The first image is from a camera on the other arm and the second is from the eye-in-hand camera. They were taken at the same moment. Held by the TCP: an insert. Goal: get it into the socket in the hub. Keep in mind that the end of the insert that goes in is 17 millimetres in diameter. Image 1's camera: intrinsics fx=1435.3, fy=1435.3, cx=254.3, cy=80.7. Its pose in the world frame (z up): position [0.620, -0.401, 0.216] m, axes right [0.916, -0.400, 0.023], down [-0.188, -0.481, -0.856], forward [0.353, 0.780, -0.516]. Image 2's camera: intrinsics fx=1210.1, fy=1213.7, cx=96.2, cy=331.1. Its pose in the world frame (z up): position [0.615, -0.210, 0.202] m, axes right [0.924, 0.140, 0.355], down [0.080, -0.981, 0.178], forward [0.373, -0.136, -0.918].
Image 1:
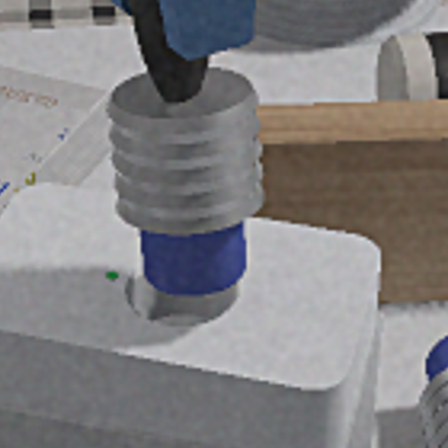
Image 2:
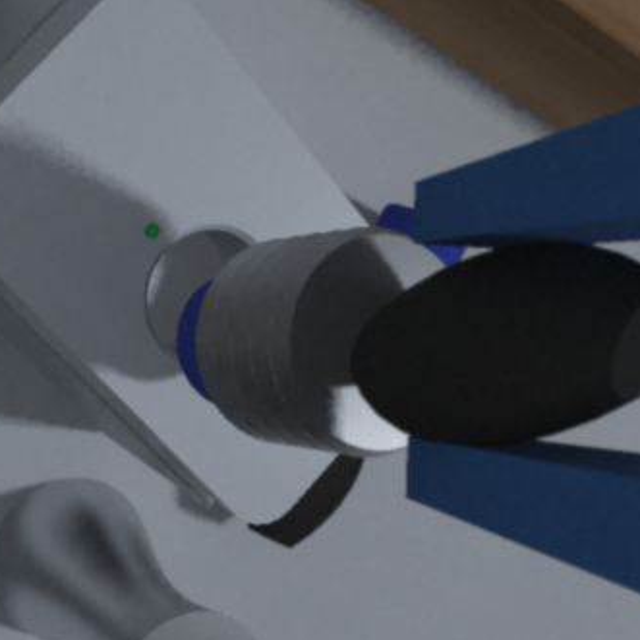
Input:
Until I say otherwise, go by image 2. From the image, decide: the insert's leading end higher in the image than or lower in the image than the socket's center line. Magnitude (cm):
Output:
lower, 0.43 cm
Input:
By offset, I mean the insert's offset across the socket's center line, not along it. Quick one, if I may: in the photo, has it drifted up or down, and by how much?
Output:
Down, 4.3 mm
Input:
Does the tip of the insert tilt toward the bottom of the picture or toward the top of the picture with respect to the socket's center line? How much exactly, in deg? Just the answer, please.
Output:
down, 10°
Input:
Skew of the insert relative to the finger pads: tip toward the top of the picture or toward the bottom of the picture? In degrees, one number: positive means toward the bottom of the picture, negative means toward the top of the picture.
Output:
1
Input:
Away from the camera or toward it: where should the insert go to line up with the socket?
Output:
Toward it
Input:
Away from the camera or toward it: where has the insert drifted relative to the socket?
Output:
Away from it
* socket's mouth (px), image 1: x=182, y=289
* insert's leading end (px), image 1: x=195, y=271
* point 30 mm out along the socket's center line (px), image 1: x=181, y=139
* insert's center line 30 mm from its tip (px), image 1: x=182, y=101
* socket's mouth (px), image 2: x=211, y=296
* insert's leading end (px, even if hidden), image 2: x=234, y=341
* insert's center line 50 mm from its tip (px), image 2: x=507, y=342
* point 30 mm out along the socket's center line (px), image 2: x=334, y=339
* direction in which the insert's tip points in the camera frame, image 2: [-0.37, 0.00, 0.93]
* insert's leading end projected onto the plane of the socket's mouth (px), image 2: x=209, y=331
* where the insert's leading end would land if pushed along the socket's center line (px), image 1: x=195, y=304
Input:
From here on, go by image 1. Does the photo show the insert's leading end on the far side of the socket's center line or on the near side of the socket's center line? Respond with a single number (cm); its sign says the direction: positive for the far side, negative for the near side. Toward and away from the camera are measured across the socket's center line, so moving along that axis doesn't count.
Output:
-0.40
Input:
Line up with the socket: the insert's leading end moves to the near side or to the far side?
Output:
far side
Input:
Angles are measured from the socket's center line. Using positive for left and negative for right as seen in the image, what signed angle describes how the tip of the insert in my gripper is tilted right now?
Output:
-4°
